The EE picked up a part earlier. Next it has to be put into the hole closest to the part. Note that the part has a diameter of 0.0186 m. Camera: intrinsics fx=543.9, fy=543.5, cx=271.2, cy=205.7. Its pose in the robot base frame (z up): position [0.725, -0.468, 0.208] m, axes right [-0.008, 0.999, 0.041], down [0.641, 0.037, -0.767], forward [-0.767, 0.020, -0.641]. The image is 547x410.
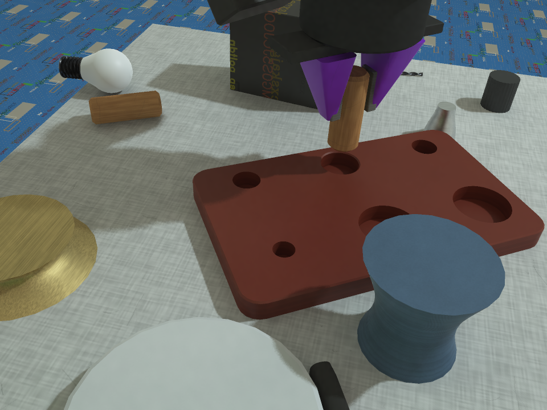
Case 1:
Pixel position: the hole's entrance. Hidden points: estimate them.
(340, 162)
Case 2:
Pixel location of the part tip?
(342, 145)
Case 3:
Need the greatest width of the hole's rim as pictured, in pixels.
38 px
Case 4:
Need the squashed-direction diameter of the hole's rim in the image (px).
22 px
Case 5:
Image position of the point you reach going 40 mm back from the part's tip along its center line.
(351, 85)
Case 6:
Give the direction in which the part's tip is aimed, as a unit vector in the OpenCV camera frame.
[-0.04, 0.77, 0.64]
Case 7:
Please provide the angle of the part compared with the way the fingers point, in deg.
0.0°
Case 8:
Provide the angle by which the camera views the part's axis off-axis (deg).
57.2°
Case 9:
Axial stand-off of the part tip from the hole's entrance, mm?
14 mm
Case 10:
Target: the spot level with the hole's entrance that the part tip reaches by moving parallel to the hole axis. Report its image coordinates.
(339, 164)
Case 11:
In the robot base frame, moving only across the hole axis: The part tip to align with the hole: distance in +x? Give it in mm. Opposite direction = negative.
-2
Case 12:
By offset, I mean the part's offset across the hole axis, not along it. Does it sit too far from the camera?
No.
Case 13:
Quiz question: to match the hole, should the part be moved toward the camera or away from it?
Away from it
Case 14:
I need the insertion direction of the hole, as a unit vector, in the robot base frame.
[0.00, 0.00, -1.00]
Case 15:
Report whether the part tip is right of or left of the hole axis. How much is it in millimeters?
0 mm
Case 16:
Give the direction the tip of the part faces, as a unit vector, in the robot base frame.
[0.00, 0.00, -1.00]
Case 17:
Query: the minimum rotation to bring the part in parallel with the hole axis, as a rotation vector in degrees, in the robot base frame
[0, 0, 0]
